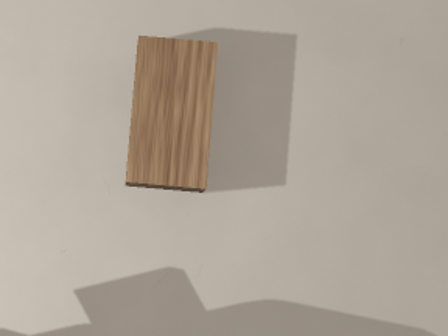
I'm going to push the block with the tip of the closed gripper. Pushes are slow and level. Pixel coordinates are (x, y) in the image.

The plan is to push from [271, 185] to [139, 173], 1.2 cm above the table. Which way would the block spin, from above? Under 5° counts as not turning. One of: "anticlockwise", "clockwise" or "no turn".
clockwise
